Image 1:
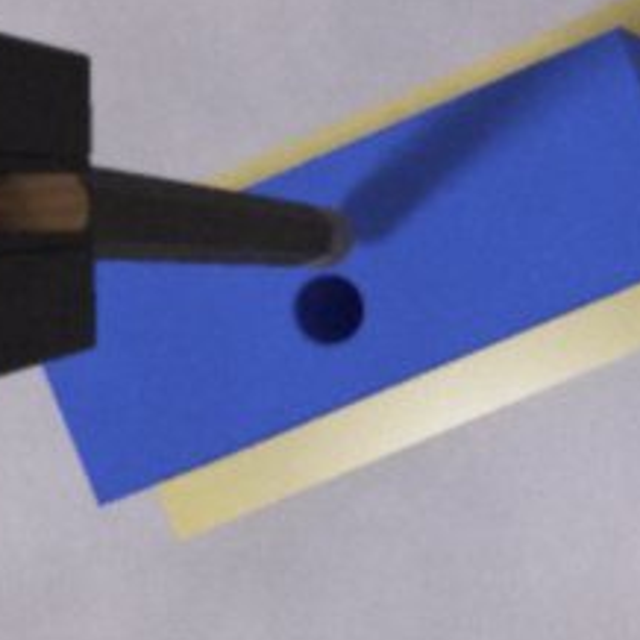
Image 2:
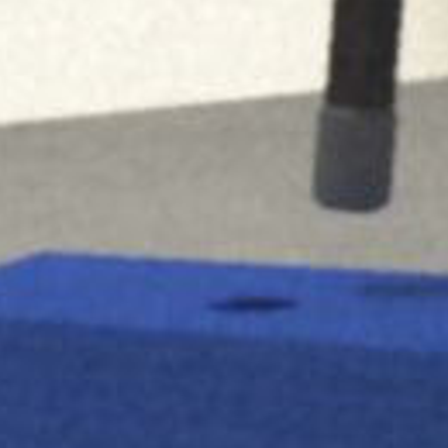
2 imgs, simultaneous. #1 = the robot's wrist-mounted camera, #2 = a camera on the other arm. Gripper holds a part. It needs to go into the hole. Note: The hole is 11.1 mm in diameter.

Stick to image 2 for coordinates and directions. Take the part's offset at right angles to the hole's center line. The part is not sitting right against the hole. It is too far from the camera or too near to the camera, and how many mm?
Too far from the camera, by 4.6 mm.
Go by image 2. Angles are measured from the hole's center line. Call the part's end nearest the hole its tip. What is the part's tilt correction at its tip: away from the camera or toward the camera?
The tip needs 3° toward the camera.
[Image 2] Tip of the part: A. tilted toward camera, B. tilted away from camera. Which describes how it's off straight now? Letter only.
B
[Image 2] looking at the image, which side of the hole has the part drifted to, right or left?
right
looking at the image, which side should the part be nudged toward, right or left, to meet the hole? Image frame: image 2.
left
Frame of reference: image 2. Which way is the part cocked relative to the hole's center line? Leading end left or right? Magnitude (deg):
7 degrees left
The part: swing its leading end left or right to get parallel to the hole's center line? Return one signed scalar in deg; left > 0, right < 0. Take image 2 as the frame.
-7
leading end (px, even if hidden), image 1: [325, 237]
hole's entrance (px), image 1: [328, 309]
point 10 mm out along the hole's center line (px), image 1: [304, 314]
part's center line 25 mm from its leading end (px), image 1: [278, 232]
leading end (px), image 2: [350, 206]
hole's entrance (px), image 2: [257, 302]
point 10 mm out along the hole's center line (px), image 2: [254, 217]
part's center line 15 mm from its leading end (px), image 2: [361, 79]
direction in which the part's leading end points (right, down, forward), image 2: [-0.05, 0.96, 0.28]
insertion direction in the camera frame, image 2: [0.06, 0.98, 0.21]
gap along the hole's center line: 10.0 mm
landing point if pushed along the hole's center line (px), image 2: [352, 290]
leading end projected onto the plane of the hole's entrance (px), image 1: [348, 235]
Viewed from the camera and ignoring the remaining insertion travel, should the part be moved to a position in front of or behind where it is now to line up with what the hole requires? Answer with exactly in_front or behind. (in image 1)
behind
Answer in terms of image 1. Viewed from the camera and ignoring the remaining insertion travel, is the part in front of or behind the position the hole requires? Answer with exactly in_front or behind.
in_front
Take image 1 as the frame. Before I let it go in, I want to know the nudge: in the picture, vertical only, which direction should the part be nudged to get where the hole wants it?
Down
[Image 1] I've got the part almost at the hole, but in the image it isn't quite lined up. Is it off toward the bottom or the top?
top
